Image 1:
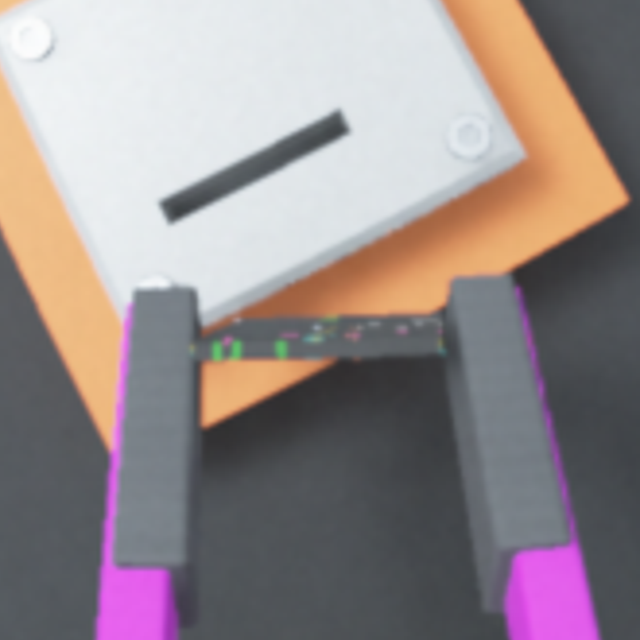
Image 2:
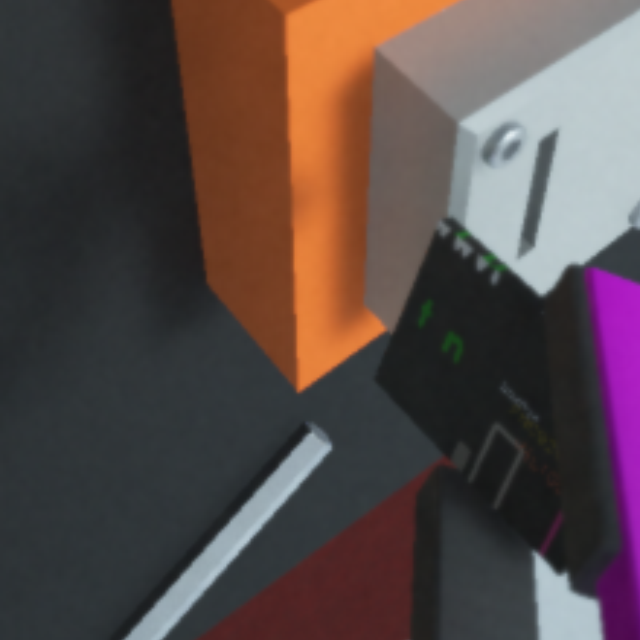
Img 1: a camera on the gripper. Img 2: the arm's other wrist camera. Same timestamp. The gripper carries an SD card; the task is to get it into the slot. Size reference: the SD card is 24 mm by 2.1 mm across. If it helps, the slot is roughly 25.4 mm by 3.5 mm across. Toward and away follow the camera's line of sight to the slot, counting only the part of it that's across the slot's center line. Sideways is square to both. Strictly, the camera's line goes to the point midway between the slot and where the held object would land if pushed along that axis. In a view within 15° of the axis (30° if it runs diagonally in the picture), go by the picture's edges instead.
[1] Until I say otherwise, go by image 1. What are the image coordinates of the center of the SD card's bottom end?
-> (342, 323)
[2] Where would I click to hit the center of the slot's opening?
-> (254, 167)
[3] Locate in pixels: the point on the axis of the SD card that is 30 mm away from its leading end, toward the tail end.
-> (318, 347)
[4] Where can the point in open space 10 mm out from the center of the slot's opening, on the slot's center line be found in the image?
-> (248, 159)
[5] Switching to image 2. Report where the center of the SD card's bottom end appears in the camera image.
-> (411, 299)
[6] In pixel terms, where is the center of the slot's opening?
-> (536, 197)
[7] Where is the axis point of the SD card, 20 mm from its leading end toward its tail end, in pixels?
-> (528, 414)
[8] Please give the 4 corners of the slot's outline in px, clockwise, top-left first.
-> (539, 140), (560, 126), (534, 248), (515, 261)
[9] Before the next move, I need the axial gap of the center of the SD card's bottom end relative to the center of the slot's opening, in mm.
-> 1.1 mm
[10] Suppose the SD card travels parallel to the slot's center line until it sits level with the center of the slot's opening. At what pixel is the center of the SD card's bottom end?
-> (405, 293)
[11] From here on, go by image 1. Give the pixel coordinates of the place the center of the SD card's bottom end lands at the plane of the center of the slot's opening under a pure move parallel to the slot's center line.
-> (342, 323)
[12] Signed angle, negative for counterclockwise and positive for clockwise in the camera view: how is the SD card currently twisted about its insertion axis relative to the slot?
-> 25°
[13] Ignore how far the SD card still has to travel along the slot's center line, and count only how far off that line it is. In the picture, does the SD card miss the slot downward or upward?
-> It misses downward in the picture.
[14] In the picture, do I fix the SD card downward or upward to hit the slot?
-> Fix it upward in the picture.
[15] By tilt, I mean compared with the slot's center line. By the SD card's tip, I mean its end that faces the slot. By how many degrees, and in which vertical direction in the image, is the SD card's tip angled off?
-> 3° up
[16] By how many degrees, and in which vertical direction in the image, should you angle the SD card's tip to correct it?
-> 3° down
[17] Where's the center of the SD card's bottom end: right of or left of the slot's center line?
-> right
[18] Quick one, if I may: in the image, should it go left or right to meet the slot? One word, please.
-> left
